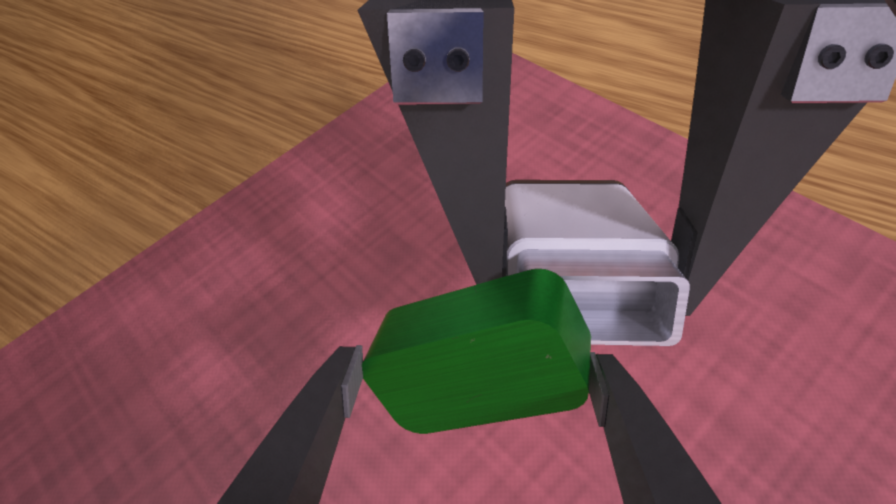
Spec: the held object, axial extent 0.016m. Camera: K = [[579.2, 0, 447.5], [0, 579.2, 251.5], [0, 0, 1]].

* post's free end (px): (602, 311)
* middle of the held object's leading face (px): (483, 329)
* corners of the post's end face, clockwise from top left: (521, 275), (691, 277), (680, 346), (518, 343)
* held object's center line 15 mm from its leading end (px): (469, 379)
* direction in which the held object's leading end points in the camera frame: [0.23, -0.56, 0.80]
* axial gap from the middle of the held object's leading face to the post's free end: 0.0089 m
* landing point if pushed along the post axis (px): (483, 310)
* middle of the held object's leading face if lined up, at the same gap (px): (610, 330)
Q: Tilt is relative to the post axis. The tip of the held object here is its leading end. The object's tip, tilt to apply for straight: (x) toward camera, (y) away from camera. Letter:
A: y
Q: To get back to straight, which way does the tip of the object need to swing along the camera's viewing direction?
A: Away from the camera
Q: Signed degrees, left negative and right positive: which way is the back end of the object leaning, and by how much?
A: -12.8°
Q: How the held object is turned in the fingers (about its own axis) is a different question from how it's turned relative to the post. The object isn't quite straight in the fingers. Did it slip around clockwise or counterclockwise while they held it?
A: It slipped around counterclockwise, 27.6 degrees.
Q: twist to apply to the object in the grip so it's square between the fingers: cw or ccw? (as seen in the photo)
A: cw
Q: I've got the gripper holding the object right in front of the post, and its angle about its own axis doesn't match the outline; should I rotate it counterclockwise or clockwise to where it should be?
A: Rotate it 25.8° clockwise.
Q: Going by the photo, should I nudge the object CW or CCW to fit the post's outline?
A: Nudge it 25.8° CW.
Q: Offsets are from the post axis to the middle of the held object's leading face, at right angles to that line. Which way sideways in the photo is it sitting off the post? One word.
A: left
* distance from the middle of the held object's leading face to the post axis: 0.0277 m
